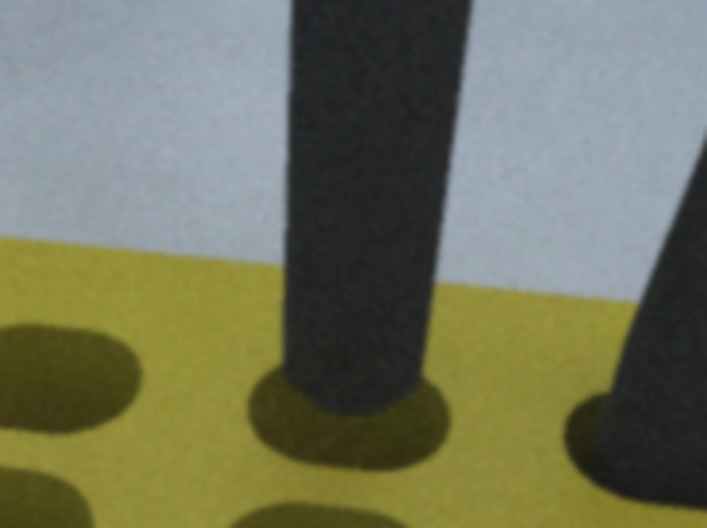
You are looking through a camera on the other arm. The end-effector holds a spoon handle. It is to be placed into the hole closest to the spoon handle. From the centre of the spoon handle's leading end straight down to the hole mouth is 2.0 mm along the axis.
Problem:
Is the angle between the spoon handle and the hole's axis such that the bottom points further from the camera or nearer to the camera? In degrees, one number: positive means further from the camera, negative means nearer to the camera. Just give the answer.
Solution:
0.0
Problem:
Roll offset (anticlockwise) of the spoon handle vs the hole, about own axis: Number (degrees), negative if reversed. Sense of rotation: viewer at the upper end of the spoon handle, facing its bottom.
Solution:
0.0
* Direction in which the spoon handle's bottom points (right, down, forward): [-0.02, 0.70, 0.72]
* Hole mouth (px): [348, 411]
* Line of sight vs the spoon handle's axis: 46.3°
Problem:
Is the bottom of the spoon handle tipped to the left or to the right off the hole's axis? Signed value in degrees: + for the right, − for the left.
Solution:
0.0
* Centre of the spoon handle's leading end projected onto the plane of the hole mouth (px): [348, 409]
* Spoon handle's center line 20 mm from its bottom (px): [362, 238]
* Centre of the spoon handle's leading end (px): [349, 395]
